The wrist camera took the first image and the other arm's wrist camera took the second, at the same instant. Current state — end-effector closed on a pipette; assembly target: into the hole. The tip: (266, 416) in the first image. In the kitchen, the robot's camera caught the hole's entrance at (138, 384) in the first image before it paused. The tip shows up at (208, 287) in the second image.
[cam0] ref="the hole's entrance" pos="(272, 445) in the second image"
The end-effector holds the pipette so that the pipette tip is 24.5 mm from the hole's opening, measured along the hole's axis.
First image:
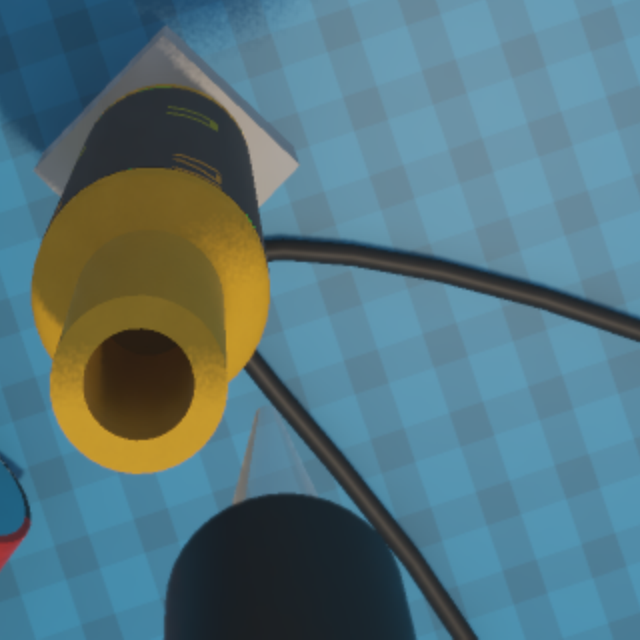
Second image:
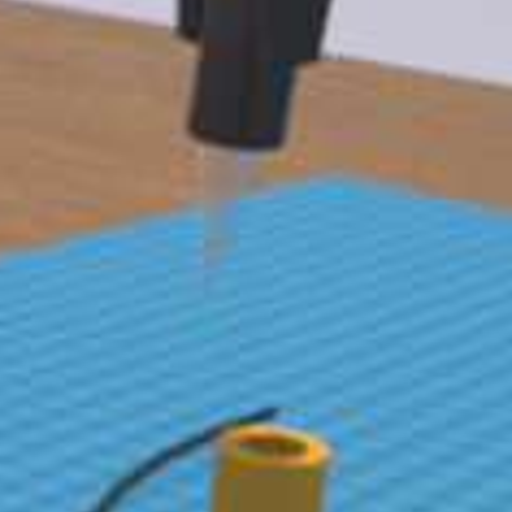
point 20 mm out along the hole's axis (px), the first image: (127, 473)
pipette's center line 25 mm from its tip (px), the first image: (285, 608)
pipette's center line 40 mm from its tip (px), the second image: (251, 43)
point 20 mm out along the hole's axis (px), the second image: (285, 330)
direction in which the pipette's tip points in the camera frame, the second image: [-0.14, 0.94, 0.30]
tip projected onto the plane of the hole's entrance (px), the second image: (194, 427)
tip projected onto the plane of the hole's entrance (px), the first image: (255, 318)
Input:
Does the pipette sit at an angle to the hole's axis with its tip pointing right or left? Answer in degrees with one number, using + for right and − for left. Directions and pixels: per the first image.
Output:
-0.2
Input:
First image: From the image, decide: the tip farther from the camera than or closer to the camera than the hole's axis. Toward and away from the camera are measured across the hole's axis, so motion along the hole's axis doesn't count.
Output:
closer
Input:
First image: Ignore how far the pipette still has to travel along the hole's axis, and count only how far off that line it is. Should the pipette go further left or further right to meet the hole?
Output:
left
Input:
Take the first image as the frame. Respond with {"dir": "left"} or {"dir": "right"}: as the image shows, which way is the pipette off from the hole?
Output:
{"dir": "right"}
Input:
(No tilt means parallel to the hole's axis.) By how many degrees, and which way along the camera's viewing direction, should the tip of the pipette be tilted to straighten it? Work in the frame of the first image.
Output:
5.4° away from the camera
